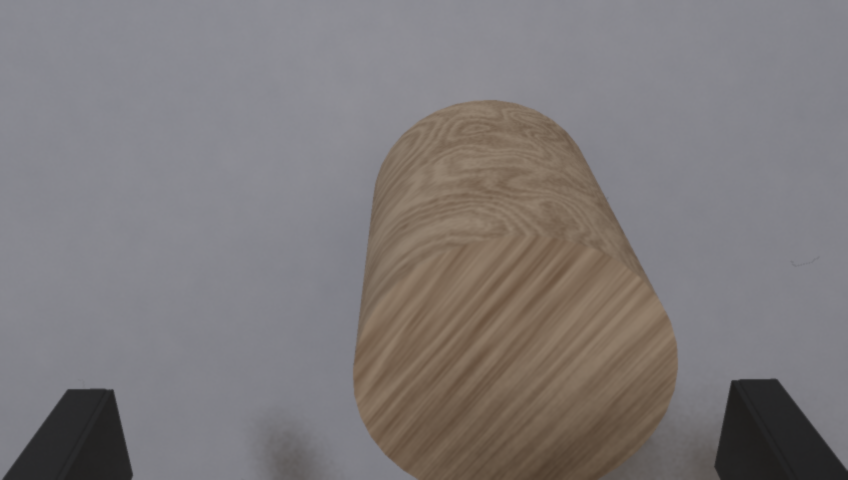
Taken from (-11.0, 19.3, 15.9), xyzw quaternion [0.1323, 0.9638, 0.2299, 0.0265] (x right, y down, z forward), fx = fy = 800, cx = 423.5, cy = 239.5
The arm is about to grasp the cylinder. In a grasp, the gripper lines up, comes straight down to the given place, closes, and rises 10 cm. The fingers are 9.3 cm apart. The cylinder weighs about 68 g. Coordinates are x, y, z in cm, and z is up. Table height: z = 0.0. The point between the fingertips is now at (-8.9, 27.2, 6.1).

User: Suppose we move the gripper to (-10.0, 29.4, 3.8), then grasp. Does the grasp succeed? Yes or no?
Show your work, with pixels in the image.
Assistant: Open fingertips: (262, 426) and (746, 419)
Their height above the table: 3.8 cm
Way in: clear.
The fingers overlap it by 2.5 cm from their tips.
They meet a corner or a slope.
That's too steep for friction to hold.
Answer: No

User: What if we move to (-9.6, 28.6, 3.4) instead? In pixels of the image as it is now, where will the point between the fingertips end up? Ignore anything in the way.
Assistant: (476, 382)

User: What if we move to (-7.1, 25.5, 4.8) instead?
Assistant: (286, 322)

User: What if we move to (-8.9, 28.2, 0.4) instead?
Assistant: (433, 295)

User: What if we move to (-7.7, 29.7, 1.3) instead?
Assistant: (397, 386)
